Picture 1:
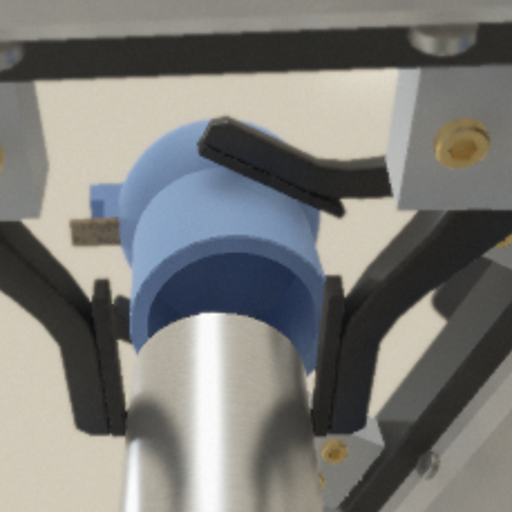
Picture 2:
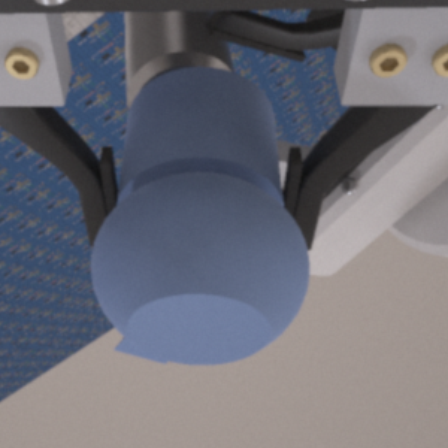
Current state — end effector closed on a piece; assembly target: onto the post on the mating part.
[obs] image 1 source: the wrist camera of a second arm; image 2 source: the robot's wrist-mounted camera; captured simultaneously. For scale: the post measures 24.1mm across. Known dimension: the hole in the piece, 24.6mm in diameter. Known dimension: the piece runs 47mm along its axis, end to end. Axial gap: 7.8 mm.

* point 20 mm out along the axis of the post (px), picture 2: (190,172)
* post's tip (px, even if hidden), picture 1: (217,373)

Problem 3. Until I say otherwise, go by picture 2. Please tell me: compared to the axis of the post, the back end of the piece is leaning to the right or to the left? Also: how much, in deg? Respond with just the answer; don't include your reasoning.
6° left
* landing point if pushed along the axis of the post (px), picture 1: (233,361)
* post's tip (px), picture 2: (183,104)
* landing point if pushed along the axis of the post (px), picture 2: (196,100)
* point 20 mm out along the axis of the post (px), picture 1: (216,291)
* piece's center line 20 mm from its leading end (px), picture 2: (199,199)
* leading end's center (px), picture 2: (200,124)
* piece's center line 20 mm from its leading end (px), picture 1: (223,261)
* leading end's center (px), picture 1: (231,327)

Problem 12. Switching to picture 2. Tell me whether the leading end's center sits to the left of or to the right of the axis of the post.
right

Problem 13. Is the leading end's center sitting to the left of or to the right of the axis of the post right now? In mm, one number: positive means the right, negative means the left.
3

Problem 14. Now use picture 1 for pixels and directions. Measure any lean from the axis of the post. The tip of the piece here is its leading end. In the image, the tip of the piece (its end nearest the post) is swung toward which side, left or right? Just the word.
right
